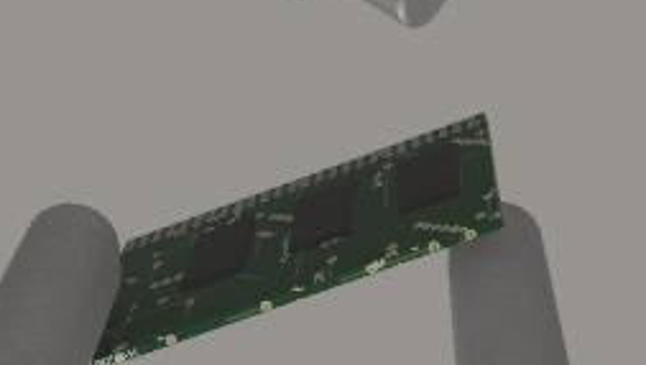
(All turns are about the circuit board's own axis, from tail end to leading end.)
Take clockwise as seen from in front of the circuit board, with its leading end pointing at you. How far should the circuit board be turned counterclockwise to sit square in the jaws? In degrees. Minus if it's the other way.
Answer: 21
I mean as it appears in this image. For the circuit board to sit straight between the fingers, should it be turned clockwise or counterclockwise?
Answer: clockwise
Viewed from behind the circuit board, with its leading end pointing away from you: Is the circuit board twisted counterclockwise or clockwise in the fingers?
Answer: counterclockwise
